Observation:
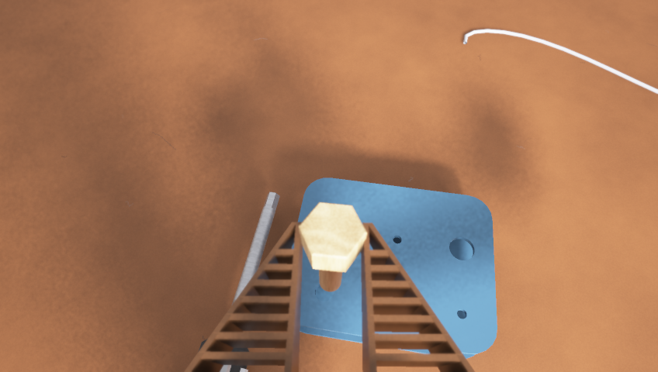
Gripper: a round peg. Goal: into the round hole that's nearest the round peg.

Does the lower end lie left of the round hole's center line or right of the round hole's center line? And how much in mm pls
right, 4 mm

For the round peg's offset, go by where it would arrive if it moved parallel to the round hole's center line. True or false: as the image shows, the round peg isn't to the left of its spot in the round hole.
True

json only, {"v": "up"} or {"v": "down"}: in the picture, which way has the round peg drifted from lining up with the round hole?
{"v": "down"}

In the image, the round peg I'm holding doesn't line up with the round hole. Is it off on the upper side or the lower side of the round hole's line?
lower

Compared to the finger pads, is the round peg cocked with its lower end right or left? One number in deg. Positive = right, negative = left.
-1

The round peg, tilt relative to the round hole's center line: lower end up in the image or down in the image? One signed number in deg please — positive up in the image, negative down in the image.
-2

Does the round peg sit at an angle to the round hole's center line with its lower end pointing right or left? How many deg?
left, 3°

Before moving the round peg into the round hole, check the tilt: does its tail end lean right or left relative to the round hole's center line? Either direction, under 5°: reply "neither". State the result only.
neither
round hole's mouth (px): x=324, y=292
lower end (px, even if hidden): x=330, y=281
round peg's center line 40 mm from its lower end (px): x=332, y=238
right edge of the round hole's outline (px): x=333, y=292
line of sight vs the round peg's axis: 18°
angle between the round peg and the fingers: 94°
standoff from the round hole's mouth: 39 mm
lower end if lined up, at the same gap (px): x=319, y=265
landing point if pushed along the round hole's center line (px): x=332, y=305
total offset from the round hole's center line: 8 mm
